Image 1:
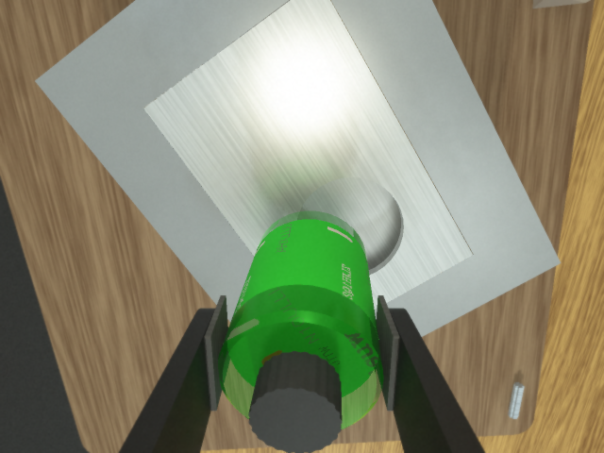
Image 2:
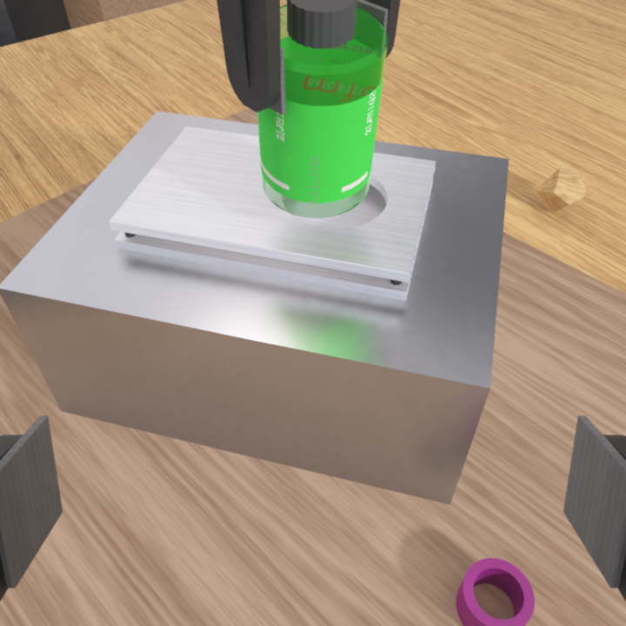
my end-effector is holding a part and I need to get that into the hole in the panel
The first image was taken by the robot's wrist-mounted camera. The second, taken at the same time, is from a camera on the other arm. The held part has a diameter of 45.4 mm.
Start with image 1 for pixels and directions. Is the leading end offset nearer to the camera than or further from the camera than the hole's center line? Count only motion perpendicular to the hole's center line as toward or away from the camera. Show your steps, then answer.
Image 1: leading end at (311, 259), hole at (349, 230)
Image 2: leading end at (315, 183), hole at (334, 195)
Let g be the gap along the axis, d the offset away from image 1's camera, and s the offset to the right in image 1
s ≈ -18.7 mm
In image 1 it looks 6.2 mm out along the axis: 0.34 g + 0.93 d + 0.14 s = 6.2
In image 2 it looks 5.1 mm out along the axis: 0.82 g - 0.32 d + 0.48 s = 5.1
Solving: g = 18.3 mm, d = 2.8 mm
Final answer: further
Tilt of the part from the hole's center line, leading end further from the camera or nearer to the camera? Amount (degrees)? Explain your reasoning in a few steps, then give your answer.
Leading end at (311, 259)
50 mm back along its center line: (303, 340)
If it were straight, that would be at (315, 324)
The difference has a component of 14.5 px further from the camera
At about 2.87 px/mm, that's 14.5 / 2.87 = 5.1 mm
Its rear end leans asin(5.1 / 50) = 6° that way, so its leading end points nearer to the camera
Final answer: 6° nearer
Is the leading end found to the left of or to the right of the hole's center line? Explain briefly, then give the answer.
Leading end at (311, 259), hole at (349, 230)
Gap along the axis ≈ 18.2 mm
Pushed straight in, it lands at (310, 243)
Its miss has a component of 41.0 px to the left
Scale that way ≈ 2.19 px/mm
Offset = 41.0 / 2.19 = 18.7 mm
Final answer: left
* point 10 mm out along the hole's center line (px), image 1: (352, 238)
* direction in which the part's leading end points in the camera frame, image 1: [0.07, -0.43, 0.90]
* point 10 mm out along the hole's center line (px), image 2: (335, 177)
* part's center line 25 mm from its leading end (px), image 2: (317, 134)
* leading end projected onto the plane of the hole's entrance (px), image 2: (315, 217)
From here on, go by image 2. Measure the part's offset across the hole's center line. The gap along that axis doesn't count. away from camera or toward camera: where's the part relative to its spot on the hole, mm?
toward camera, 16.8 mm
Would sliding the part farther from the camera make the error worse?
No
